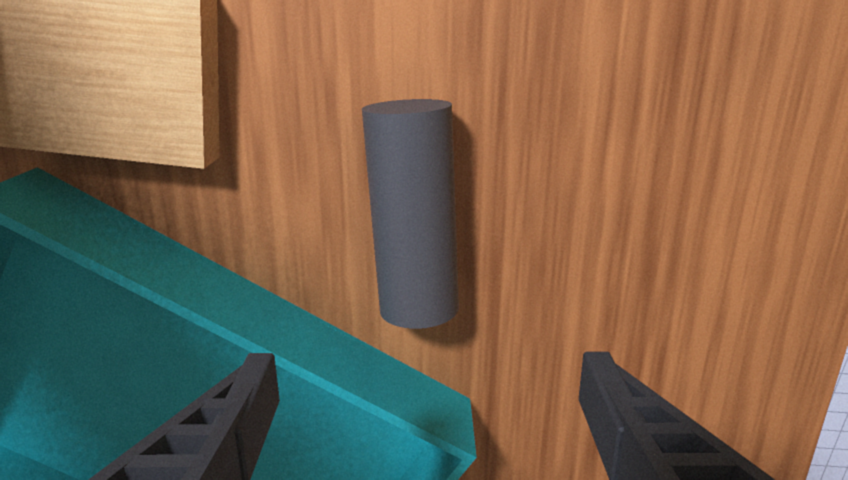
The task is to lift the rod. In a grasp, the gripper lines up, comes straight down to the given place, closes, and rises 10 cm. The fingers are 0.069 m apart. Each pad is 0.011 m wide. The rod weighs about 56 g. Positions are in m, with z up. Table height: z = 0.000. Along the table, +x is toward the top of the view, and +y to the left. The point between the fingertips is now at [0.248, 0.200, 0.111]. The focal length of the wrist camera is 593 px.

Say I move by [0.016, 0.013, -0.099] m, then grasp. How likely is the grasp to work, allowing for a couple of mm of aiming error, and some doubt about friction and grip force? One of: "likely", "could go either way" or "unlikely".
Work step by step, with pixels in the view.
Open fingertips: [301, 187] and [485, 186]
Their height above the table: 0.012 m
Way in: clear.
The fingers overlap it by 0.020 m from their tips.
Width at the pads: 0.031 m
Once gripped, the pads press on it head-on.
Weight: about 56 g
Center of mass: [413, 213], 0.009 m horizontally from the middle of where it's gripped
The pads can hold that.
Answer: likely

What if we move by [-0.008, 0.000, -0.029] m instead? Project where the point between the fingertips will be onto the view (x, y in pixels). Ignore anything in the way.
[428, 342]

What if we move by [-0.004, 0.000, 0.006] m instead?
[428, 408]
